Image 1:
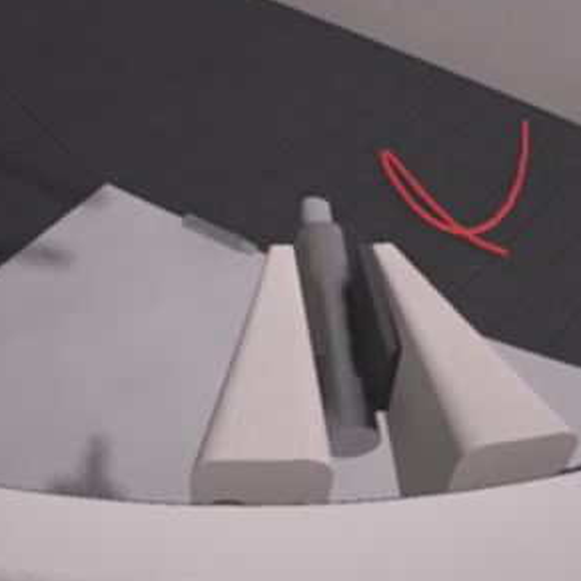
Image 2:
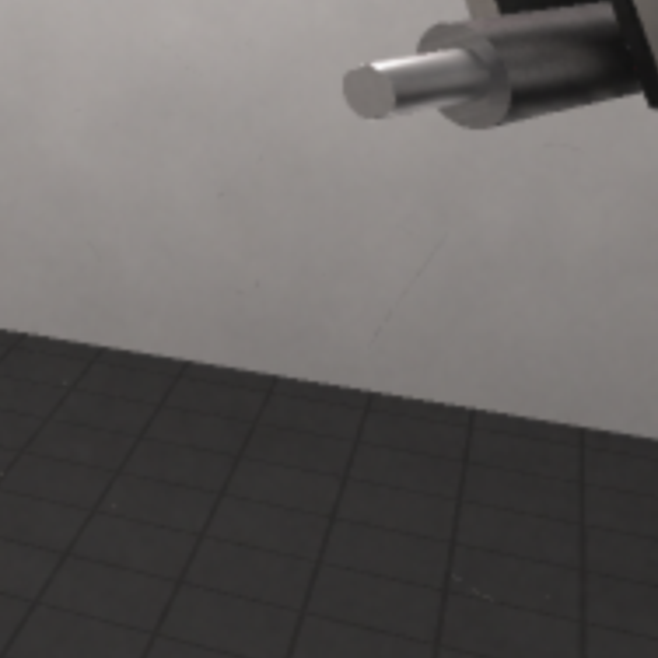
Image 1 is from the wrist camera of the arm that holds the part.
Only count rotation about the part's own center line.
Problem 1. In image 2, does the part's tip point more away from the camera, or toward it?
toward

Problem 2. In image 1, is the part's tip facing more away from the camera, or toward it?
away

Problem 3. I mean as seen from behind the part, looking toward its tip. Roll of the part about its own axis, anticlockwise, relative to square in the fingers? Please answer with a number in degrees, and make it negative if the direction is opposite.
-16
